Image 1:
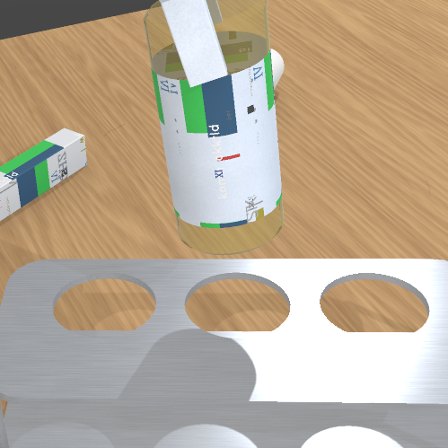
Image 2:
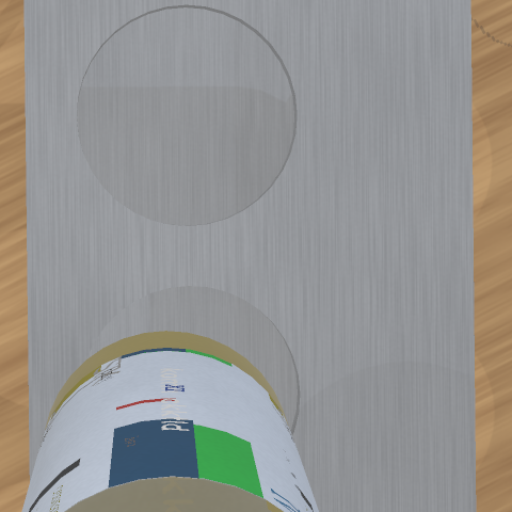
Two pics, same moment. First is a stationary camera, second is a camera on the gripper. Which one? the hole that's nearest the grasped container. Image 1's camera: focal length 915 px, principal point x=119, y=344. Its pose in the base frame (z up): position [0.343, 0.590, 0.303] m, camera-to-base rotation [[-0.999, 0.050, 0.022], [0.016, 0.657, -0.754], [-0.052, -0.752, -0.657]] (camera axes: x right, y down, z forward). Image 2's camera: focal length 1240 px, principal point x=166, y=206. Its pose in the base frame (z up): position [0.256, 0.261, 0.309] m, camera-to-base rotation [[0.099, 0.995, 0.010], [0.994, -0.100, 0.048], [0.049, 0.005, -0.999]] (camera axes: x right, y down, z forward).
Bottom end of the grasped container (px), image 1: x=230, y=228
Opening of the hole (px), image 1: x=237, y=304
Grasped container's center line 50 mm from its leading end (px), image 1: x=217, y=119
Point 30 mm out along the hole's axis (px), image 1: x=239, y=248
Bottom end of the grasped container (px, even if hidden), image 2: x=166, y=447
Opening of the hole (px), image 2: x=190, y=396
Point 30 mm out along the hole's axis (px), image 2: x=201, y=421
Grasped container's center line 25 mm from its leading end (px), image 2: x=168, y=498
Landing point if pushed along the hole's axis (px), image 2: x=158, y=414
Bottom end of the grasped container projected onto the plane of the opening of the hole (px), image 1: x=228, y=294
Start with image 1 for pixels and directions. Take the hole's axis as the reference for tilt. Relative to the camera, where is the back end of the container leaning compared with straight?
Away from the camera
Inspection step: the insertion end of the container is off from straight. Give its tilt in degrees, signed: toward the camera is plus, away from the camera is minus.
1.9°
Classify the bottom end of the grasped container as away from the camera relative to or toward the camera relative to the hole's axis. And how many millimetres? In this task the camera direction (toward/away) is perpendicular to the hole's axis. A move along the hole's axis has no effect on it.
Away, 7 mm
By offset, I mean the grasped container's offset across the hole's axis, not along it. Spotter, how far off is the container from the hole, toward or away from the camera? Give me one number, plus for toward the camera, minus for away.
-7 mm
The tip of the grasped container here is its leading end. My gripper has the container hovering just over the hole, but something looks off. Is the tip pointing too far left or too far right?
Too far right.
